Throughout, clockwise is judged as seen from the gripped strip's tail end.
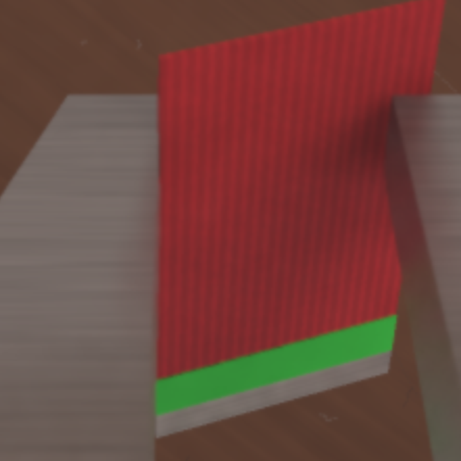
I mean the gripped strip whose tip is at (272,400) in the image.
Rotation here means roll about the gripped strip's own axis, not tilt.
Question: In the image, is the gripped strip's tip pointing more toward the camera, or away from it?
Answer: away

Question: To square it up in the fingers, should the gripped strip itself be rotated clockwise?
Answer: yes
